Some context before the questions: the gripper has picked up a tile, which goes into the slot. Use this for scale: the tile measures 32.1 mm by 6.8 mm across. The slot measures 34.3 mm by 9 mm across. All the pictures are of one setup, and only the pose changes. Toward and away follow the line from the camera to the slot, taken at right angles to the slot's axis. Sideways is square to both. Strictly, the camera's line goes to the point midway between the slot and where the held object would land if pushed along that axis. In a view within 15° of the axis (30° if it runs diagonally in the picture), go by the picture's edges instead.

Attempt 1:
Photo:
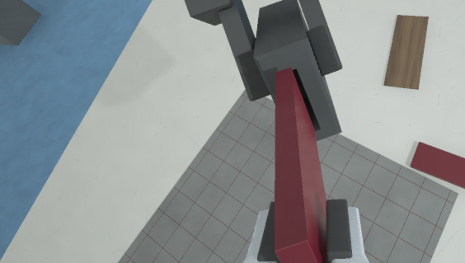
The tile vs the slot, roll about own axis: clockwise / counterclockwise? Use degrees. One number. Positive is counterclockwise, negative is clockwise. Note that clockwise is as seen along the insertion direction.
-2

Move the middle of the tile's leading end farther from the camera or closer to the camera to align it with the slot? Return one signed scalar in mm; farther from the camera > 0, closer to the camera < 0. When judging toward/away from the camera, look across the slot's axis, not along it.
6.1

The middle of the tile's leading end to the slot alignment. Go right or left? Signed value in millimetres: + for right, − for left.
1.9

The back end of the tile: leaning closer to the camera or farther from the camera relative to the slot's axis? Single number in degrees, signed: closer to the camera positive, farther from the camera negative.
1

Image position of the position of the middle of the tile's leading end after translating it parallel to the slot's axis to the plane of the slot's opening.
[294, 92]

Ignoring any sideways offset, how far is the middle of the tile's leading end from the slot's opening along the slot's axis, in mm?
8.6 mm

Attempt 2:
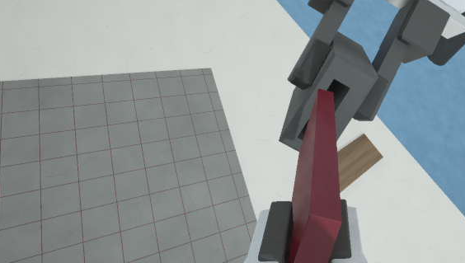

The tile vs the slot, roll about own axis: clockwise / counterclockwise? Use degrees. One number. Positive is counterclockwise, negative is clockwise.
15

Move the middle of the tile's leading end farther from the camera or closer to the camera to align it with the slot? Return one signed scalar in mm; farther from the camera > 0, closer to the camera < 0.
-0.5

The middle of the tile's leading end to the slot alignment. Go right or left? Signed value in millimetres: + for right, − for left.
3.2

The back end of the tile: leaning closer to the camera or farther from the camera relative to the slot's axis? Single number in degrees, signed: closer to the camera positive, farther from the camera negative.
0

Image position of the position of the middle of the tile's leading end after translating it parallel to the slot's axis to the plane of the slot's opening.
[316, 113]

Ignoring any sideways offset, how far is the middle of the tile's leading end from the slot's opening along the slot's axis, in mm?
12.1 mm

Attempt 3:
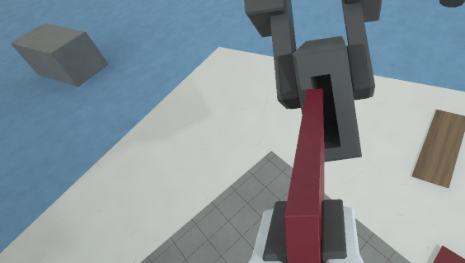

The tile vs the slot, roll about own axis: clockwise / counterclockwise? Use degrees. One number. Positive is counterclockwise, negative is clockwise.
-7

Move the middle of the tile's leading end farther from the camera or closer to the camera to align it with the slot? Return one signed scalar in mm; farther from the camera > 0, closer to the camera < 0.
-4.5

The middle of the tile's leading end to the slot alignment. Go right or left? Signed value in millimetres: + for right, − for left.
3.8

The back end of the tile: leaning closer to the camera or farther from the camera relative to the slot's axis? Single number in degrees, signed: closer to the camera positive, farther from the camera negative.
-5

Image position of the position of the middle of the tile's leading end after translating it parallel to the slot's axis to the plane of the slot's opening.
[316, 120]

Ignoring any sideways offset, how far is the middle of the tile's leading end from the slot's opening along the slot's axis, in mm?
4.4 mm

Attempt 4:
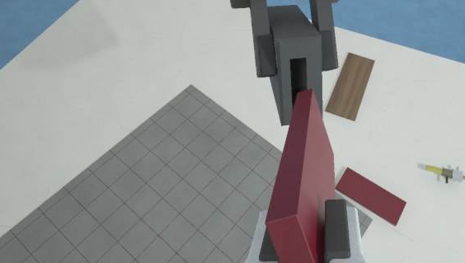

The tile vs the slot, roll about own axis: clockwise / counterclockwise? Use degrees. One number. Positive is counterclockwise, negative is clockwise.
15

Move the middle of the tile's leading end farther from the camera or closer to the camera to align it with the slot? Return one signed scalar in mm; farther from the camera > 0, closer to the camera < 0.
2.2

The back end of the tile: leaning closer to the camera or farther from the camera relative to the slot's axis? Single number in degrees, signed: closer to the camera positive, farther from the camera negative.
12

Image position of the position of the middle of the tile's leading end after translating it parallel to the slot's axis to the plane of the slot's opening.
[299, 83]

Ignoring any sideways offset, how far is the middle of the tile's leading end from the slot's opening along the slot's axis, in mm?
44.9 mm

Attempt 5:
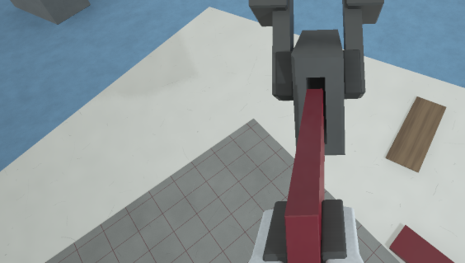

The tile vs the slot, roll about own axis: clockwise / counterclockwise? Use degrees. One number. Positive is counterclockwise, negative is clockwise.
0

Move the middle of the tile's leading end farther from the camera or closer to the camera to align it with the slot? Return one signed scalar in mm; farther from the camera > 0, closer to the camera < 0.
0.0

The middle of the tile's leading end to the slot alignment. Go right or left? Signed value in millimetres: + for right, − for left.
0.0

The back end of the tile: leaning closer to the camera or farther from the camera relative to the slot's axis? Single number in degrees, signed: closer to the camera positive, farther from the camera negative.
0

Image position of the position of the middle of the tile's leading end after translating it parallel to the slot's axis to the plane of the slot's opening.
[316, 111]

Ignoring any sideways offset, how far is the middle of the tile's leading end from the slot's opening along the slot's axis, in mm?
15.0 mm

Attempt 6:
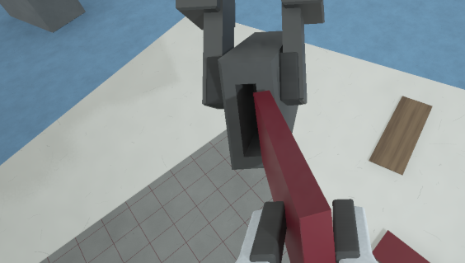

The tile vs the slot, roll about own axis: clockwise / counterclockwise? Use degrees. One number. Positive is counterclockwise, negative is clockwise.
1

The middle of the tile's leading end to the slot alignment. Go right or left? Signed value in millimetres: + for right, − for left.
-7.3

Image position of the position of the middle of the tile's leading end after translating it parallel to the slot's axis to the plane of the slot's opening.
[267, 123]

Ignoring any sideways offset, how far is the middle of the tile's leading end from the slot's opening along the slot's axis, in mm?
3.8 mm

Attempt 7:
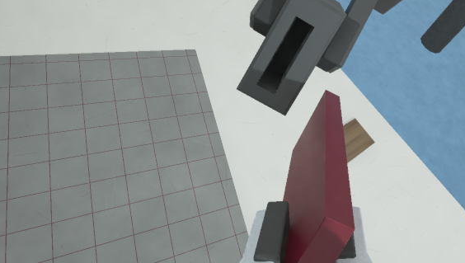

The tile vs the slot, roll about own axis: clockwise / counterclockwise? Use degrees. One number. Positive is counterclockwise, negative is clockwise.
3

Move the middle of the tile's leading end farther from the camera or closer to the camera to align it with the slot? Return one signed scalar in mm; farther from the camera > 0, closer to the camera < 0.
-26.7

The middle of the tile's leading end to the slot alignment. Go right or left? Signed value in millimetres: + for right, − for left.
-19.3

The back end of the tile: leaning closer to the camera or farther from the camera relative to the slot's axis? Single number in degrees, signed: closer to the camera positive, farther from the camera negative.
0

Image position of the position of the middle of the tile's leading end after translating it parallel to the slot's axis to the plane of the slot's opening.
[315, 123]

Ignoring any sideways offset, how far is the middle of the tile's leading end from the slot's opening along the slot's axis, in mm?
Unclear when looking along the axis: roughly 0 to 3 mm. A look from the side would help.

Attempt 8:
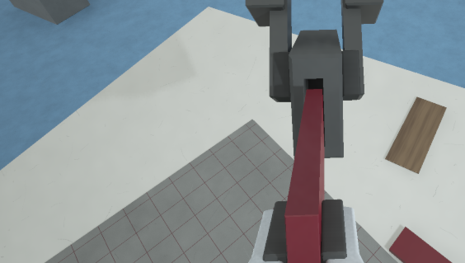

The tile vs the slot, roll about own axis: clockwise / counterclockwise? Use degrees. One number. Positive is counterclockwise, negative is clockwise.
0

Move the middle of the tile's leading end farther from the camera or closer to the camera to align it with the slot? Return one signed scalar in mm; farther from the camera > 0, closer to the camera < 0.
-0.5

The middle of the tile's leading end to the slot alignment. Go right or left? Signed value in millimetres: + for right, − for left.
-0.9

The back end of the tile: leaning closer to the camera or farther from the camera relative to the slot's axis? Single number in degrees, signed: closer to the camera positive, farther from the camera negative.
0

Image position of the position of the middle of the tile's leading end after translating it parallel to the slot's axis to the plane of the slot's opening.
[316, 114]

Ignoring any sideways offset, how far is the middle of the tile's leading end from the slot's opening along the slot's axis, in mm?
11.3 mm
